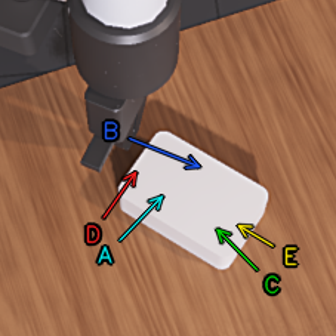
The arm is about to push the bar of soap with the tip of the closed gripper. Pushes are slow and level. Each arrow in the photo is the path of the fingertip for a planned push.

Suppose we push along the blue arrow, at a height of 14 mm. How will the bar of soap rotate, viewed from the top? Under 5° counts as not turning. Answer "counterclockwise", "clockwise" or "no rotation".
clockwise
